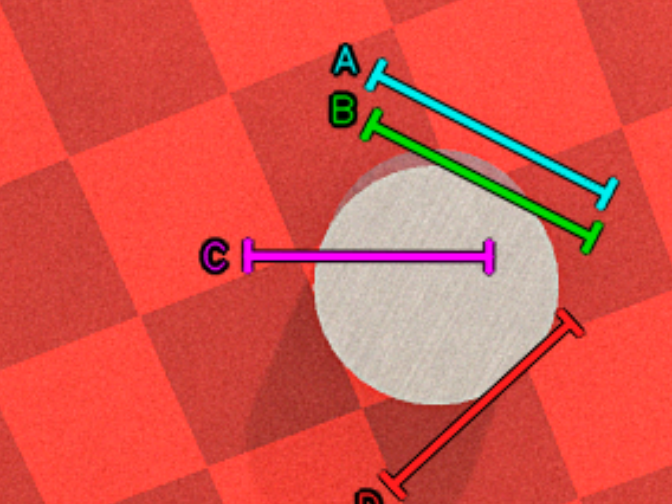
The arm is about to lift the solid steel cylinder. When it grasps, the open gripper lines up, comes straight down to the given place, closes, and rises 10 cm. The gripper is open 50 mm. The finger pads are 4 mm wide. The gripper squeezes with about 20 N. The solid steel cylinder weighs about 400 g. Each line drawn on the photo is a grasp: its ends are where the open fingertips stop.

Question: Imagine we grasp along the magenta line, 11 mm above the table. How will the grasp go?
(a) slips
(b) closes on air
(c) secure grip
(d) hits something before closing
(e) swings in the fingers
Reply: d
